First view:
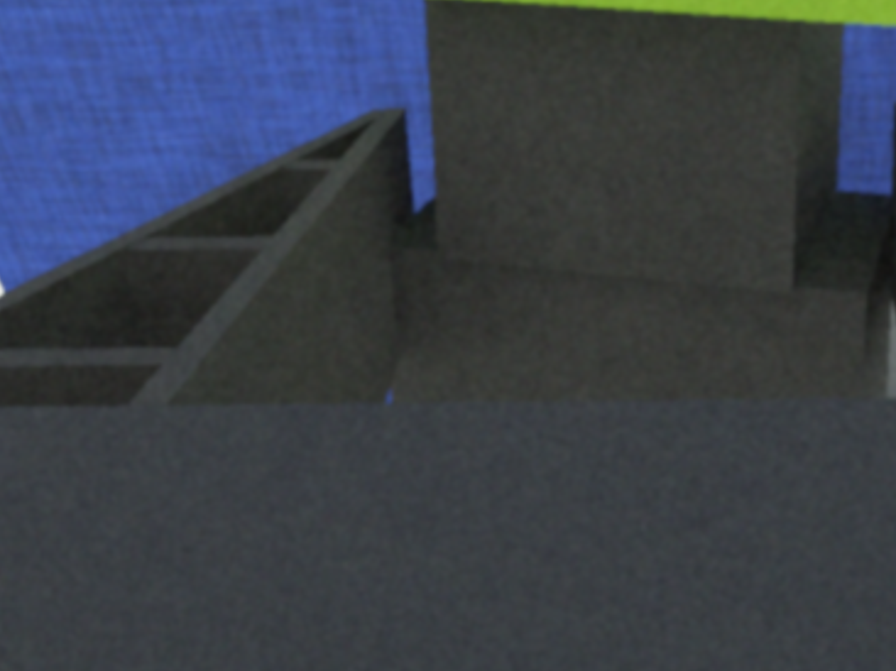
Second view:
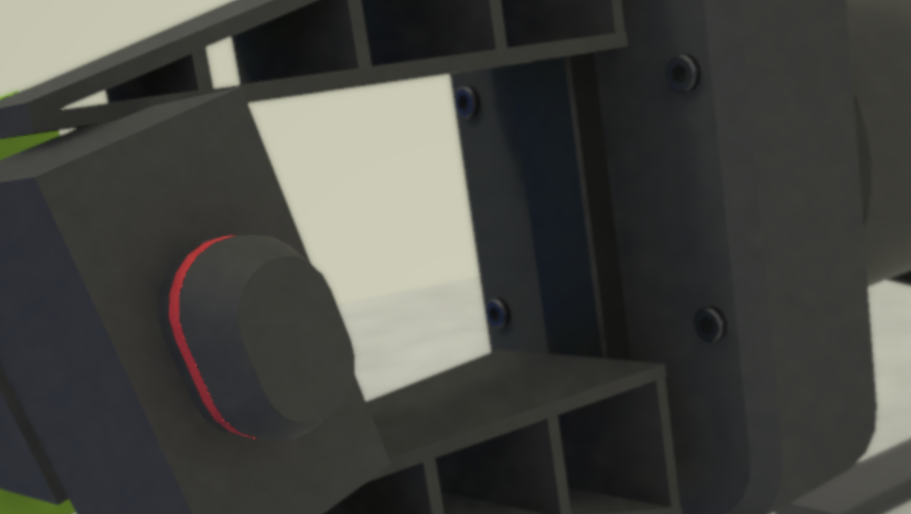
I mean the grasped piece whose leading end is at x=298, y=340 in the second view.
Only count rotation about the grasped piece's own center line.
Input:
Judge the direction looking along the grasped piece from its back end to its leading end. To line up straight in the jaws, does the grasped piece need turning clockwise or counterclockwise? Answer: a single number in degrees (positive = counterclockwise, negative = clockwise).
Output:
13
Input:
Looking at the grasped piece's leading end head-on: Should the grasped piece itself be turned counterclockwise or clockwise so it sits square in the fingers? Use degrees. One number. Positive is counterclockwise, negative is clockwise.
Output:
-13
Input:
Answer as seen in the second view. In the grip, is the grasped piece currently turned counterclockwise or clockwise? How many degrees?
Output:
13 degrees counterclockwise
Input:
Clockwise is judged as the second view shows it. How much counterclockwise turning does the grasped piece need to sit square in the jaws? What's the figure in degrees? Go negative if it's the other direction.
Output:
-13
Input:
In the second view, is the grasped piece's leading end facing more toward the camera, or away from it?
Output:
Toward
